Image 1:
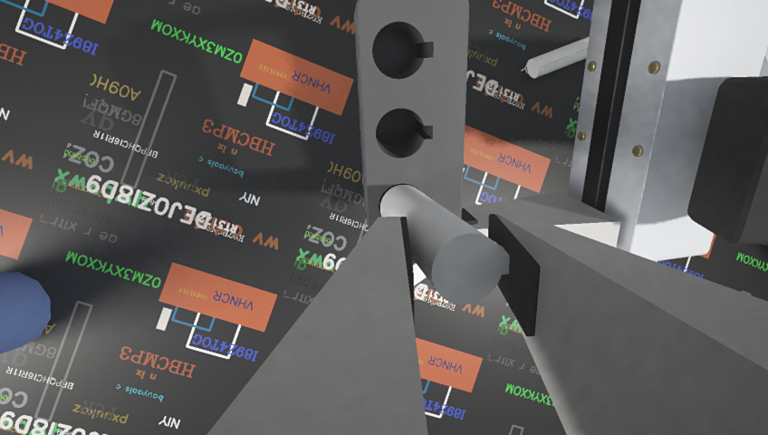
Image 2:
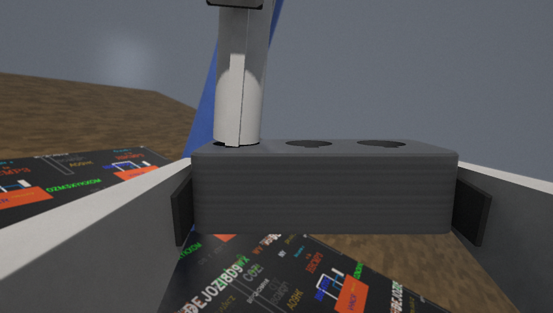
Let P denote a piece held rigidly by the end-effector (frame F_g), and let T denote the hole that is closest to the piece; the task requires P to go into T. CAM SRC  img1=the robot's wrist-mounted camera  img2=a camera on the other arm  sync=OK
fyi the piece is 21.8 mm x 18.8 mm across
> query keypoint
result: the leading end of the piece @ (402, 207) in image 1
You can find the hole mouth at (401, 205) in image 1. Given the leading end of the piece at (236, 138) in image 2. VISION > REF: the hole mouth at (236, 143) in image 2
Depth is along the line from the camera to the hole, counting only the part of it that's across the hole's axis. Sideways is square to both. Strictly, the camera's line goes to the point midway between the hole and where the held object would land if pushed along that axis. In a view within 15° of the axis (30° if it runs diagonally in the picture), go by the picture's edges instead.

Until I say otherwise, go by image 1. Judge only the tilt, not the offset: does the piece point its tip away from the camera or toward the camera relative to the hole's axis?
away
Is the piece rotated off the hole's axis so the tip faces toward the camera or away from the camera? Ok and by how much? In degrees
away, 4.0°
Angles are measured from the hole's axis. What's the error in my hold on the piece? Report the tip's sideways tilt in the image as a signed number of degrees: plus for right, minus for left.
-8.1°
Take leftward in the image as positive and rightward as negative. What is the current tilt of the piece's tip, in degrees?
8.1°
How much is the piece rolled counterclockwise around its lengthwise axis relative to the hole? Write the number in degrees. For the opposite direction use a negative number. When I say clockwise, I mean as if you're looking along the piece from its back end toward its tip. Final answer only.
-0.6
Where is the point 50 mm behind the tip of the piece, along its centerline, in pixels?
(443, 246)
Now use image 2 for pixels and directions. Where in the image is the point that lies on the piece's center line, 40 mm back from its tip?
(244, 33)
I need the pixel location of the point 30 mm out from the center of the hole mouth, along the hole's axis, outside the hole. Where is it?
(234, 67)
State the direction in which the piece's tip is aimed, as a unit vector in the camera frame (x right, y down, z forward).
[-0.11, 0.95, 0.29]
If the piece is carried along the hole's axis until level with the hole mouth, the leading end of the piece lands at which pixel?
(236, 143)
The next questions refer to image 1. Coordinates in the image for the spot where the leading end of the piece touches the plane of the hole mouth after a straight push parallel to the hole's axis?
(402, 205)
